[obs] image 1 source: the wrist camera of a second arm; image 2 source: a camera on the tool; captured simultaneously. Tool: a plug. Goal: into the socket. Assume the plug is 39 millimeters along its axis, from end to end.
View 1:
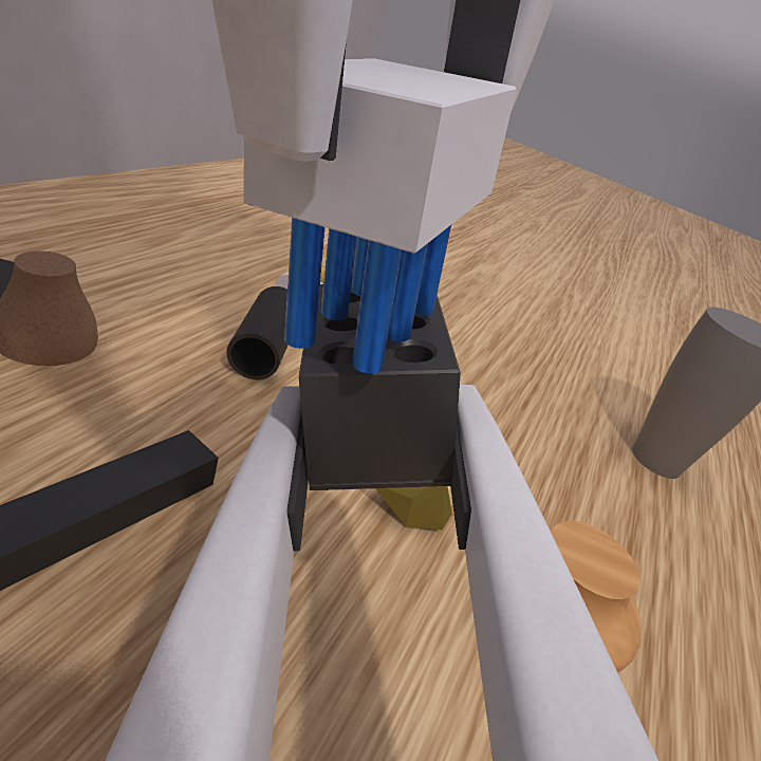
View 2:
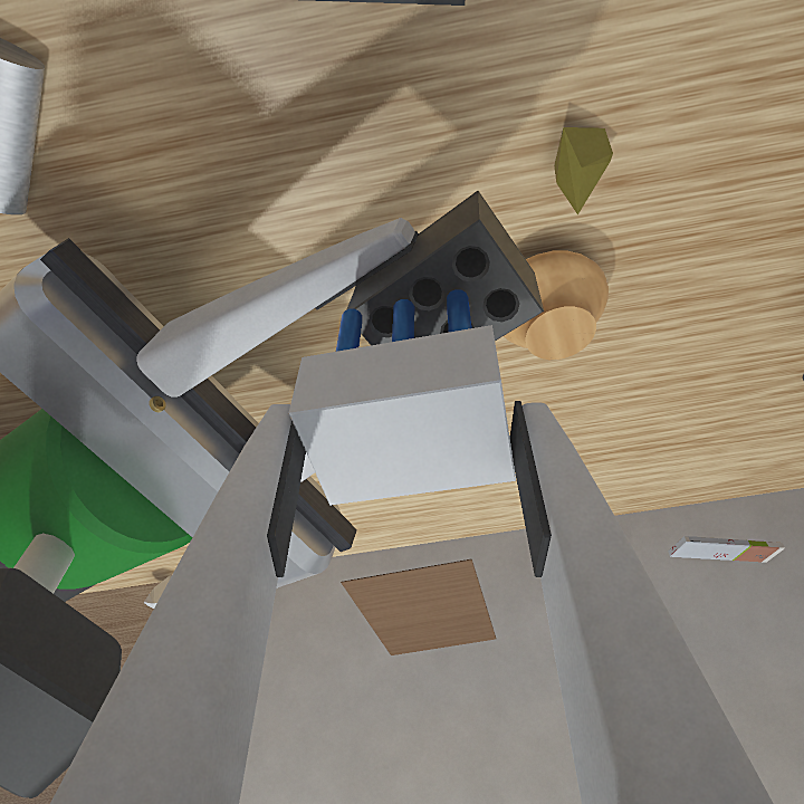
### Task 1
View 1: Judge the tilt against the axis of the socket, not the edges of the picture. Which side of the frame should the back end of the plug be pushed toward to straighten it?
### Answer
Left
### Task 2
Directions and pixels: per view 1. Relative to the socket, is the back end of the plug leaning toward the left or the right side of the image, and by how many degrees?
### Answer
Toward the right side, 8.5 degrees
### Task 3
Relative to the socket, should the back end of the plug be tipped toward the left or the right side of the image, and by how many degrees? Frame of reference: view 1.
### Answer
Toward the left side, 8.5 degrees
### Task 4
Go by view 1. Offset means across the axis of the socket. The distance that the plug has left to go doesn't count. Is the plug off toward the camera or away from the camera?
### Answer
toward the camera
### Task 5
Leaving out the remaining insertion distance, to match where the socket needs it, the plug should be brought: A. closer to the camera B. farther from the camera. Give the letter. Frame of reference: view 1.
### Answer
B
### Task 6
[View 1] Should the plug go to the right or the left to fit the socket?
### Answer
It should go to the right.
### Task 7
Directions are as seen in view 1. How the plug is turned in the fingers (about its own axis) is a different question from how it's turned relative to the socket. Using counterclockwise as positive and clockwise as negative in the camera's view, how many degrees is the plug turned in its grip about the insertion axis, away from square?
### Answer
+11.8°
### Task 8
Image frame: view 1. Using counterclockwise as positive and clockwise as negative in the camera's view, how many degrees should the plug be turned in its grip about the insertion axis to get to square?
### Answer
-11.8°
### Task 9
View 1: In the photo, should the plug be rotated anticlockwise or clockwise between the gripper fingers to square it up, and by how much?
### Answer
It should be rotated 11.8° clockwise between the fingers.
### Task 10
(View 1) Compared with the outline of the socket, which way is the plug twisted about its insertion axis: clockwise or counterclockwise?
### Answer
It's twisted clockwise.
